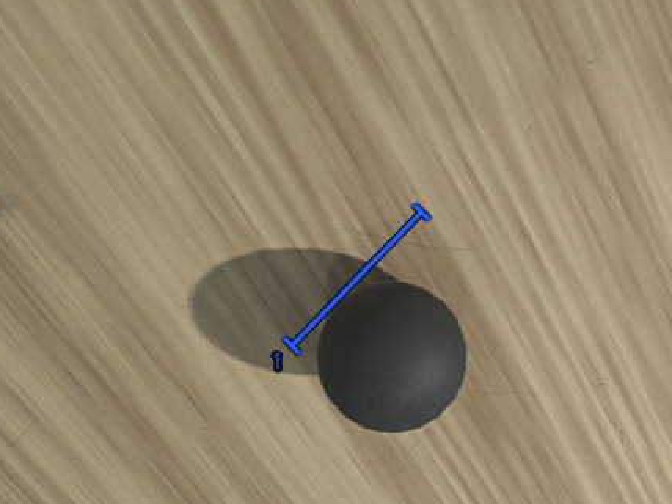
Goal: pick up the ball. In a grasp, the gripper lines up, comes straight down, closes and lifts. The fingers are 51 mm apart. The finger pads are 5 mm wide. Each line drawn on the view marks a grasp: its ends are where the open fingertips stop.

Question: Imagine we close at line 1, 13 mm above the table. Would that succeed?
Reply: No.
